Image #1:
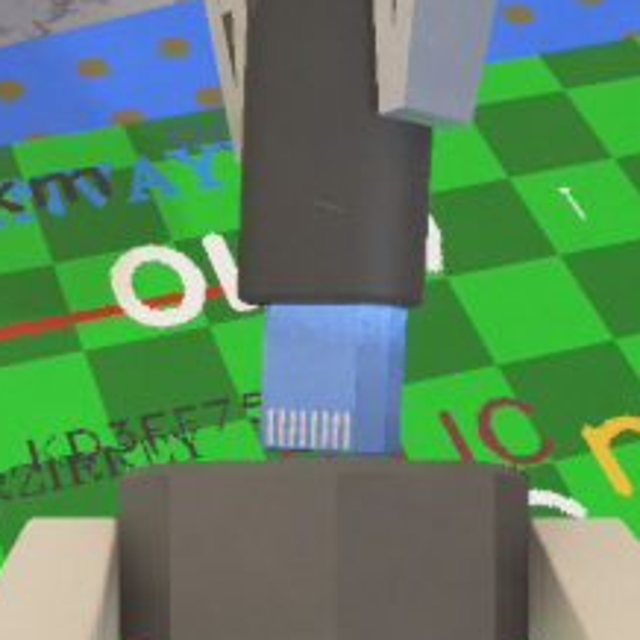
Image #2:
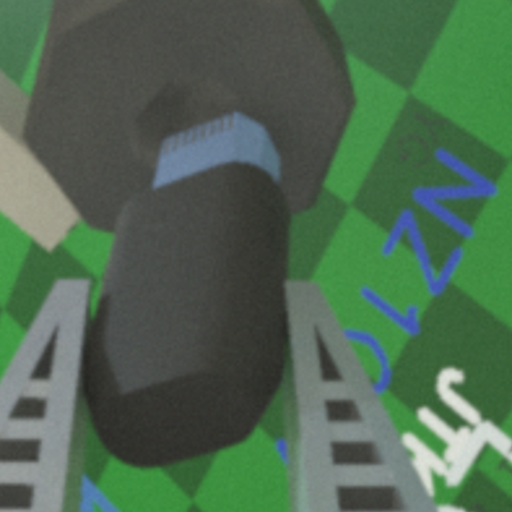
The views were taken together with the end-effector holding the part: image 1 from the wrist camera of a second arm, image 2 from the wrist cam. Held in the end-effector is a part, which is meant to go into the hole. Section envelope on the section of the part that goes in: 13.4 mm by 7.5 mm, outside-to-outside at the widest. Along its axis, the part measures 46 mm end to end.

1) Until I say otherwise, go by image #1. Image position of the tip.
(322, 451)
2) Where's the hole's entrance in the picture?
(328, 466)
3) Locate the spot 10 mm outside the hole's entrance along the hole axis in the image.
(328, 361)
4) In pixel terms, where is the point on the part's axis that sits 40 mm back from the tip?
(340, 37)
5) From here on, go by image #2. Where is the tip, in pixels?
(214, 150)
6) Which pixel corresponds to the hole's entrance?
(177, 121)
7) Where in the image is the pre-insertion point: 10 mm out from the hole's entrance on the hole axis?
(175, 166)
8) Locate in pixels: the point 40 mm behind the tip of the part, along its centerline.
(181, 374)
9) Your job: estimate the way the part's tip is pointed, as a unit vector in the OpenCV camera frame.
[0.08, -0.65, 0.75]
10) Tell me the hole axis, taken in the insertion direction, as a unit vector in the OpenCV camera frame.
[0.00, -0.67, 0.74]
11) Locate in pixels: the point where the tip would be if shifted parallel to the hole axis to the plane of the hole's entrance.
(214, 143)
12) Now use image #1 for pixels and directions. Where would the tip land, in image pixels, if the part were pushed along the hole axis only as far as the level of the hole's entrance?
(322, 468)
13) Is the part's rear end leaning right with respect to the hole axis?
yes
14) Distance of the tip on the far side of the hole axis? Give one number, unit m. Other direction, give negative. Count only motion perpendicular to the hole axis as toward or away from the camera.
0.005
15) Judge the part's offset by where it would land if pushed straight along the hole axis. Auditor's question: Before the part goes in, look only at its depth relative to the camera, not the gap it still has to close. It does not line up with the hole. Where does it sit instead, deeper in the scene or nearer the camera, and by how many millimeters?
Deeper in the scene, 5 mm
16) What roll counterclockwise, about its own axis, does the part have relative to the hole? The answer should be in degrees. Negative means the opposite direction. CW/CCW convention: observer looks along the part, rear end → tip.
-26.1
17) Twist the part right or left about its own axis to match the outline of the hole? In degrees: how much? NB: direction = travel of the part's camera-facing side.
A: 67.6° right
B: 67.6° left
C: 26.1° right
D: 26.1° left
C
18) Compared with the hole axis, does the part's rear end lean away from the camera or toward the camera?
toward
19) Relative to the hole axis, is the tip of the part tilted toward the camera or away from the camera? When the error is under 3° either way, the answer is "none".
away
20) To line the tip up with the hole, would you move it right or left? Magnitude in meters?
right, 0.001 m
